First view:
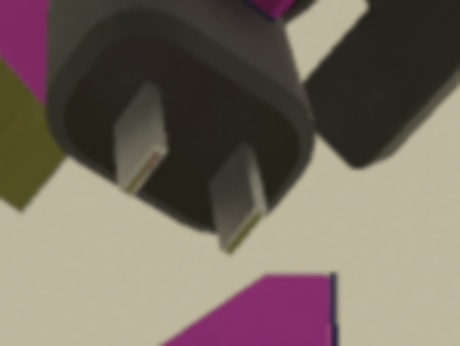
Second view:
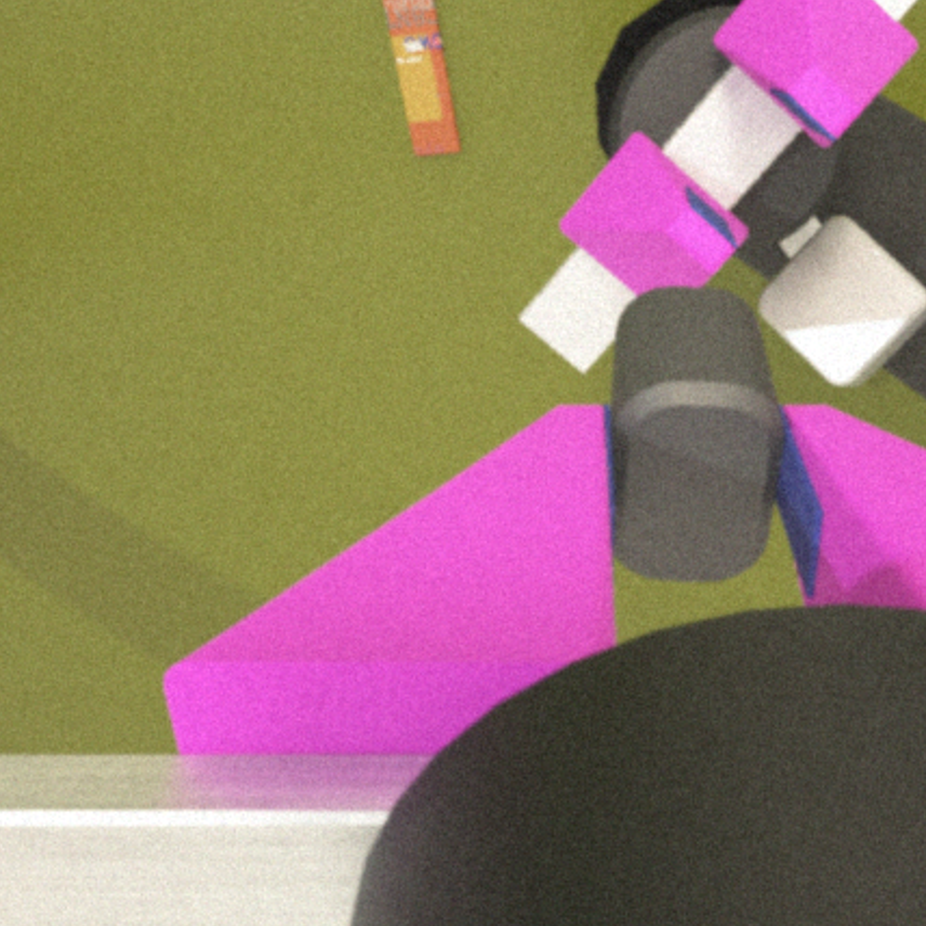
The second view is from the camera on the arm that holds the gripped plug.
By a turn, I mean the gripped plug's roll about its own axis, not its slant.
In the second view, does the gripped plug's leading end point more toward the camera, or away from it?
away
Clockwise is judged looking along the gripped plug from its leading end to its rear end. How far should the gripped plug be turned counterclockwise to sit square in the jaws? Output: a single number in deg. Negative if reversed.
-2.0
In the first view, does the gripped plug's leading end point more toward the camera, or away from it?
toward
